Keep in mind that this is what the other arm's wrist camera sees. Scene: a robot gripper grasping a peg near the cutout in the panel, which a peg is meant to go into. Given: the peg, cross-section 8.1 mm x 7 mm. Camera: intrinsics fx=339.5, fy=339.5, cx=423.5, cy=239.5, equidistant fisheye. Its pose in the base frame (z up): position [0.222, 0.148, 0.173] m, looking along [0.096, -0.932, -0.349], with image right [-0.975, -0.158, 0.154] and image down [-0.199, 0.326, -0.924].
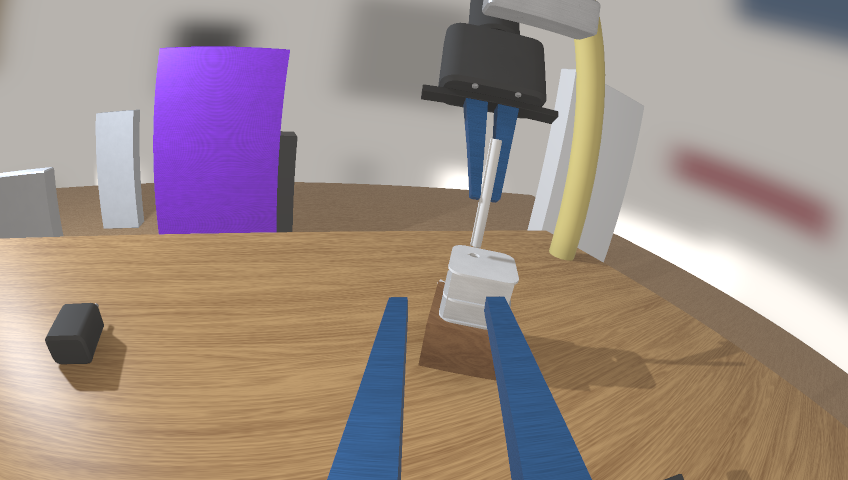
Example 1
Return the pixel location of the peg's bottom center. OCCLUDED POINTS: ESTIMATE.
[476, 246]

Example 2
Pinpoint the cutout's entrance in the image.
[474, 255]

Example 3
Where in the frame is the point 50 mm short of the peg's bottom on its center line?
[489, 181]

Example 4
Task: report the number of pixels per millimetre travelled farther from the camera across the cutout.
0.5

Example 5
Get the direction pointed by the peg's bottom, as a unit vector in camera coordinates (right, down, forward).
[-0.14, 0.92, 0.35]

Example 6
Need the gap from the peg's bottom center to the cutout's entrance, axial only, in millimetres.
6.9 mm

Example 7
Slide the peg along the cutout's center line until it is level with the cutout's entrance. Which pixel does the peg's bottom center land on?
[474, 254]

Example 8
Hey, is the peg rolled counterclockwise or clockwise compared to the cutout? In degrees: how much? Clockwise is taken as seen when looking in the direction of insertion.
Hard to tell from this view: somewhere between 16.0° clockwise and 27.0° counterclockwise. I'd look again from closer, or from another side.

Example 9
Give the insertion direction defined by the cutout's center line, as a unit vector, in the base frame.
[0.00, 0.00, -1.00]

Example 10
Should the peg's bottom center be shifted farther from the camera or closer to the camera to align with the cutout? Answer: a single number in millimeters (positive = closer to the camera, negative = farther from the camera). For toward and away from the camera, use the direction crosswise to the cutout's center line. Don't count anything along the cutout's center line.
+1.3

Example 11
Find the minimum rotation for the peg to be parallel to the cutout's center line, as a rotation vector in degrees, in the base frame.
[0, -1, 0]

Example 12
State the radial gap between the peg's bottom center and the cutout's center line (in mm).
1.3 mm
